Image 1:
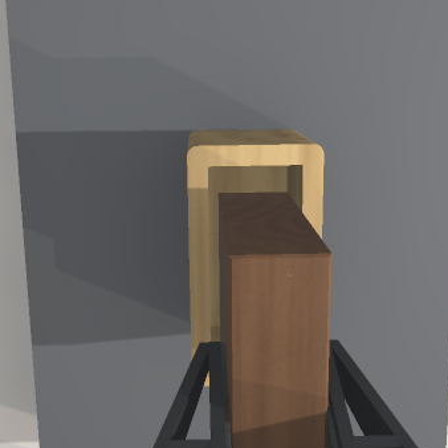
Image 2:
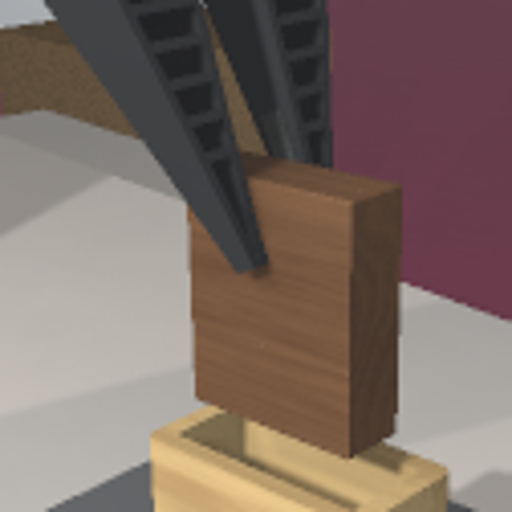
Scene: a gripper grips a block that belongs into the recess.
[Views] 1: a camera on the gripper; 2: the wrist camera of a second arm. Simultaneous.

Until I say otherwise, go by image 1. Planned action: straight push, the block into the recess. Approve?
Yes. It's lined up and straight, so slide it straight in.
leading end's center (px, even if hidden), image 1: [252, 285]
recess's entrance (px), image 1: [255, 269]
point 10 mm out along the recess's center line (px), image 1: [259, 281]
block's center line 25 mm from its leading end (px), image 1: [261, 321]
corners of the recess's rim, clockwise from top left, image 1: [207, 166], [303, 164], [299, 366], [210, 368]
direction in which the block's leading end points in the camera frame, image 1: [-0.02, -0.23, 0.97]
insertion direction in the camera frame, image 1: [-0.02, -0.22, 0.98]
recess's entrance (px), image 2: [294, 451]
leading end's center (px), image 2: [292, 416]
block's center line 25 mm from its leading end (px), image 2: [291, 314]
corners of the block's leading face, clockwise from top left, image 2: [198, 400], [243, 379], [393, 435], [348, 460]
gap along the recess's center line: 7.8 mm
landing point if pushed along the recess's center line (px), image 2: [292, 447]
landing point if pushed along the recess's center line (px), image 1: [250, 276]
